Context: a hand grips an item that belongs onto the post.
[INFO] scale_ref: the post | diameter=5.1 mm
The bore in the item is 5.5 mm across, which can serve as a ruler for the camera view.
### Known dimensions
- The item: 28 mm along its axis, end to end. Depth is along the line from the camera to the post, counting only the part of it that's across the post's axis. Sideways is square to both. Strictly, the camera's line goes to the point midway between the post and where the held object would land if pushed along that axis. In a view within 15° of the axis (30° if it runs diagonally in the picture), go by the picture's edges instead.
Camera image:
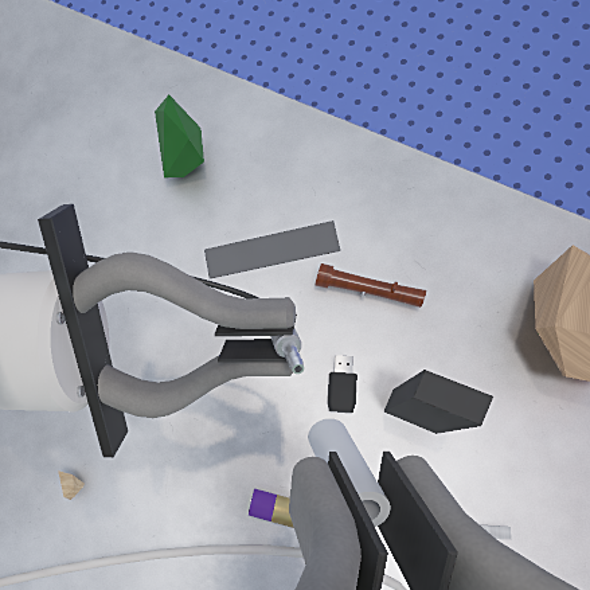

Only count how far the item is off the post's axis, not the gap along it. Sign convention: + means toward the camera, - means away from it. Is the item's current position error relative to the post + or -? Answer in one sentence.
The error is +.

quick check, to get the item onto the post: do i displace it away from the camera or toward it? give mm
away from the camera, 12 mm
